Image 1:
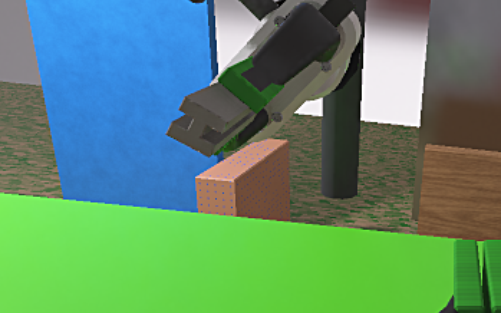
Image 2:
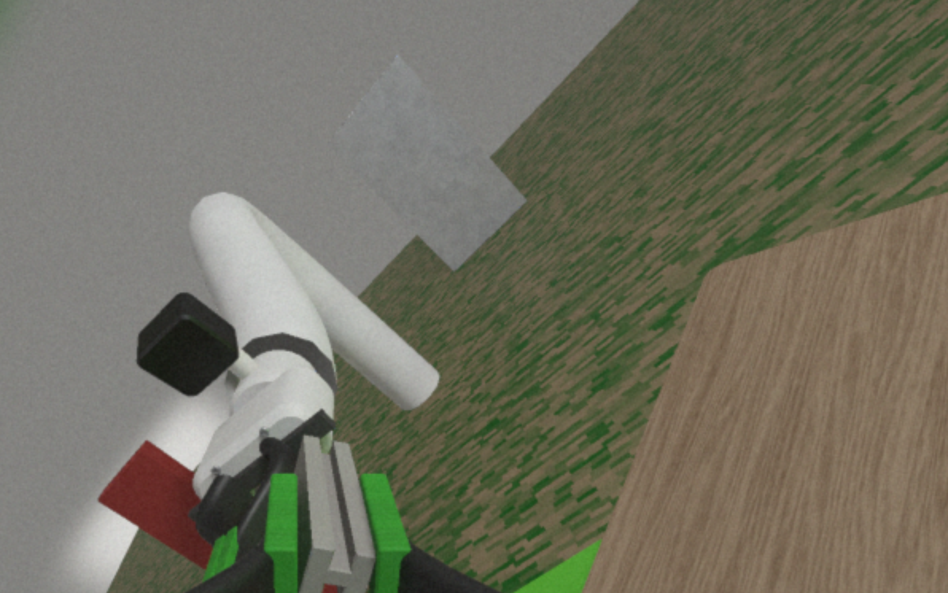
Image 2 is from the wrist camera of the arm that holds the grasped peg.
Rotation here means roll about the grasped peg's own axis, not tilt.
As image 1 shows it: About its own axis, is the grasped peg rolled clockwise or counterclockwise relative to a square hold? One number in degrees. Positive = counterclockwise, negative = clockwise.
13
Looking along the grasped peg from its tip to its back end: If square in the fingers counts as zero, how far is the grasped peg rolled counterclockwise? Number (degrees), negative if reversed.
13
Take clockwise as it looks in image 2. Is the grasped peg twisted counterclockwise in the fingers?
No
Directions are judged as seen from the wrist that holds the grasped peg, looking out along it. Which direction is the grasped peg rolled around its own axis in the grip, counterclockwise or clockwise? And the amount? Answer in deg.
13 degrees clockwise
